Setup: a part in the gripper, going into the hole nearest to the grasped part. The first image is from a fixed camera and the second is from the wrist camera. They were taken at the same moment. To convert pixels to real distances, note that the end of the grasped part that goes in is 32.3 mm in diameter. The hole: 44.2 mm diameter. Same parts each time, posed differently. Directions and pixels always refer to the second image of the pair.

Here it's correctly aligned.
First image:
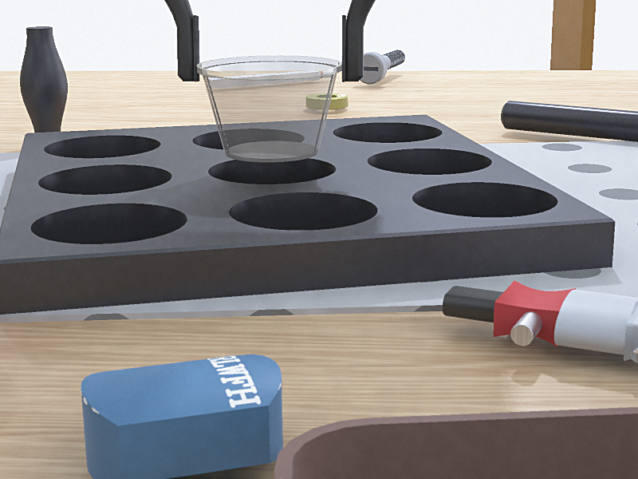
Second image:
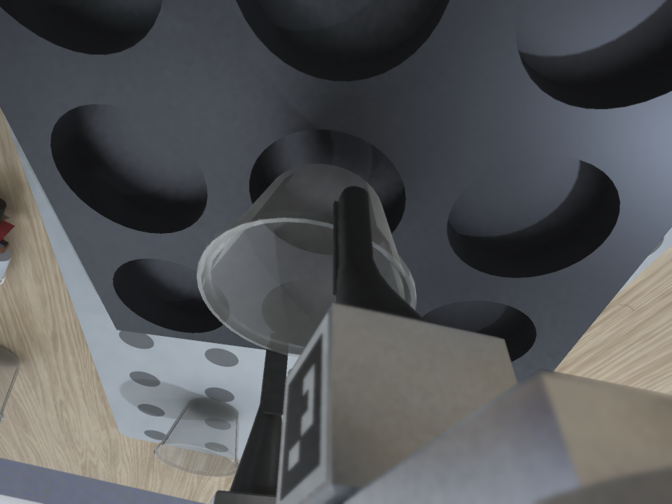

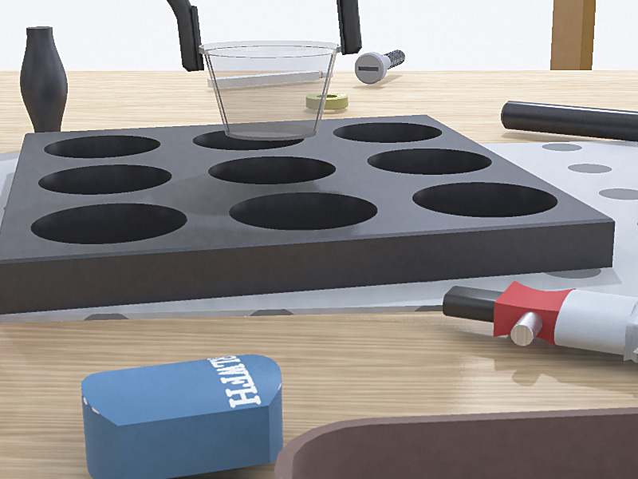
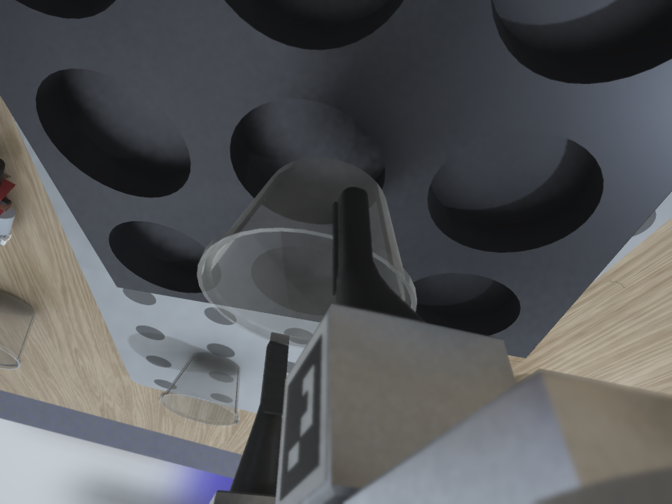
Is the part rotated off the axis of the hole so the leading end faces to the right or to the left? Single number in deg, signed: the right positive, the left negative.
-1.8

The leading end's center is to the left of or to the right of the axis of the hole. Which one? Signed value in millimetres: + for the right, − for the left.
8

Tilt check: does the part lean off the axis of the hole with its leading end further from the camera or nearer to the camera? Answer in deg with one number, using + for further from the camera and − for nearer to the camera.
-0.3

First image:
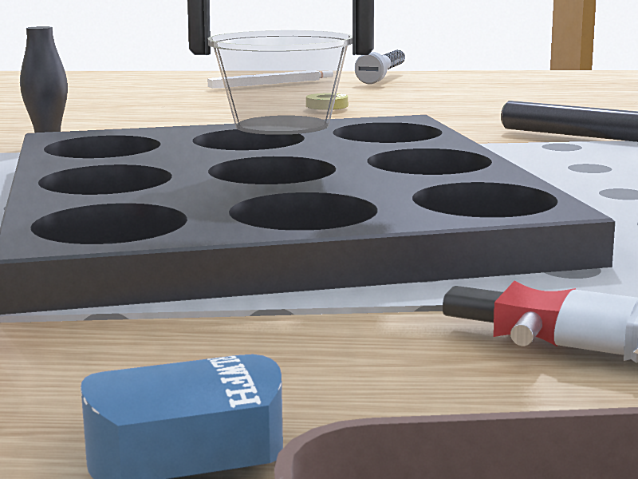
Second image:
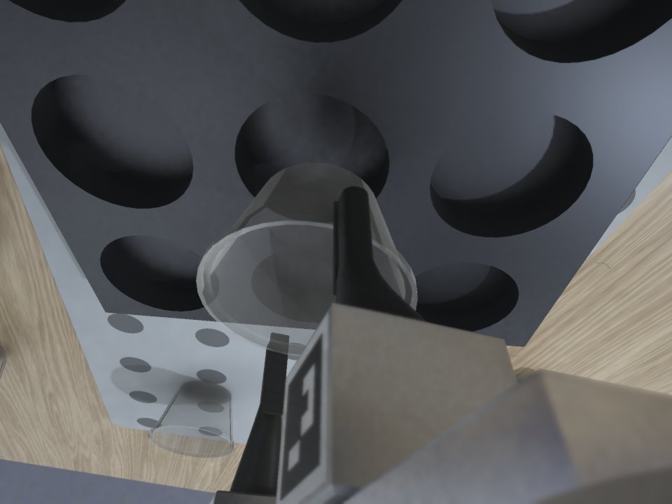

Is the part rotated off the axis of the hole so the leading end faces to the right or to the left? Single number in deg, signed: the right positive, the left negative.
0.0

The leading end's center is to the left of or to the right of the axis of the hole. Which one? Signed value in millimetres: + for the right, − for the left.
4

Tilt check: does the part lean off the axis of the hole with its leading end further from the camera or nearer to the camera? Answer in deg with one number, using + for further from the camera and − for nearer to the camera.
0.0

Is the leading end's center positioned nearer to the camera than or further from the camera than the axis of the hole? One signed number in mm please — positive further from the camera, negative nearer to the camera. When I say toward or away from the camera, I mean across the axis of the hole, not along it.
4
